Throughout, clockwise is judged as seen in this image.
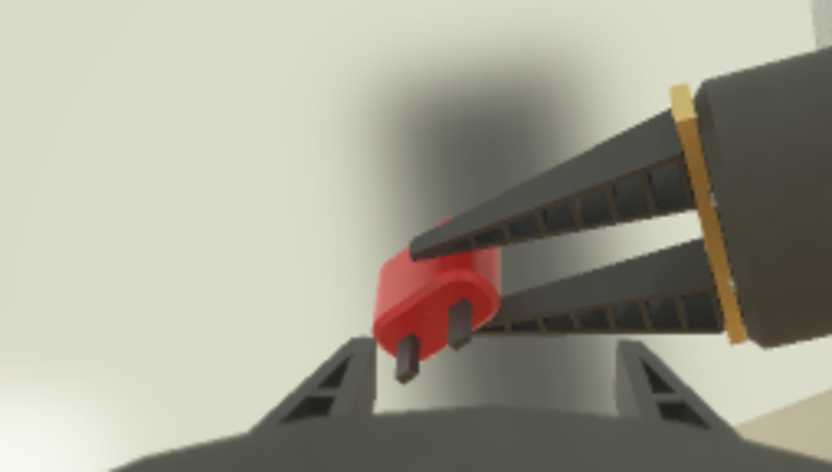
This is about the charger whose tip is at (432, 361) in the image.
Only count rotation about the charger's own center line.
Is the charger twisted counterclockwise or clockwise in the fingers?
Counterclockwise
